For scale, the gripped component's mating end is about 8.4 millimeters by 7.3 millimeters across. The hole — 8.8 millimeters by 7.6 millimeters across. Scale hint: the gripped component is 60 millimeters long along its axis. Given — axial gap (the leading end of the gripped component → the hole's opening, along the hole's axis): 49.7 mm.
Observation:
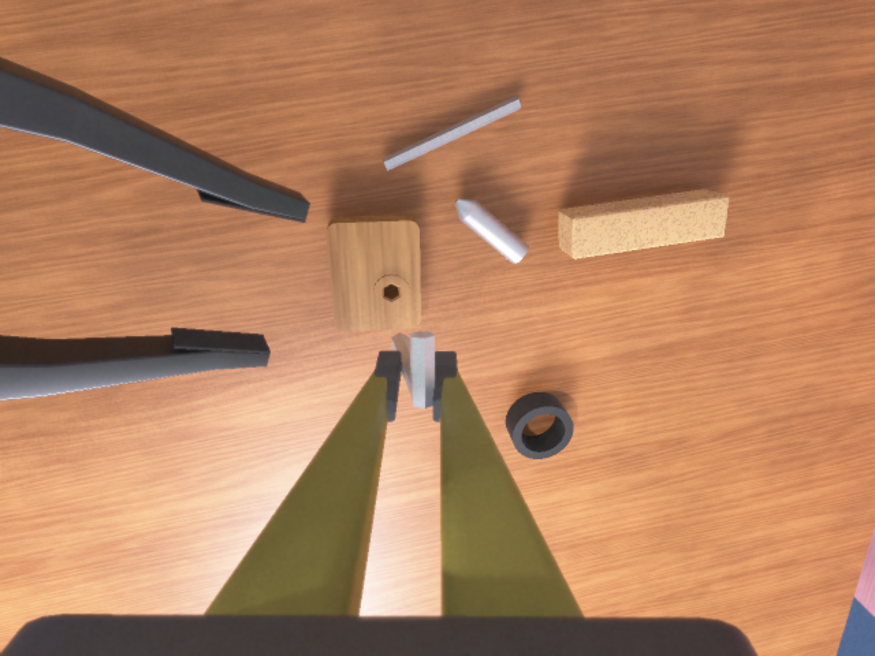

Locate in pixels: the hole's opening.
(391,292)
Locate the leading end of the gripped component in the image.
(399,341)
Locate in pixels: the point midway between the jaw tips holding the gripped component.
(417,361)
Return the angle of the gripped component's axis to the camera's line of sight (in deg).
19
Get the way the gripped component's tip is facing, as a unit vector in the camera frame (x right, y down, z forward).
[-0.20, -0.27, 0.94]
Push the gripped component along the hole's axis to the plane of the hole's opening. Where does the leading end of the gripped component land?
(392,300)
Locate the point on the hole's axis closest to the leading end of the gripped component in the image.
(398,331)
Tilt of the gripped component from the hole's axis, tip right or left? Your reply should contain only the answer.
Left
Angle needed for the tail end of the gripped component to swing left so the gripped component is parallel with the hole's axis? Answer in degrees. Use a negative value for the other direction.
5
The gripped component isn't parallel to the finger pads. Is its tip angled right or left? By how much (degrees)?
12° left
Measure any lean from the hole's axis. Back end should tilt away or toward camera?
away
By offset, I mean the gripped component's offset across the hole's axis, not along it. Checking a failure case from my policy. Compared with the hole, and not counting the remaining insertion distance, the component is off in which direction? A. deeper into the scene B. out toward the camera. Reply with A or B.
A
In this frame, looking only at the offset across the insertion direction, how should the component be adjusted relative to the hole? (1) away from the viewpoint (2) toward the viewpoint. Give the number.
2
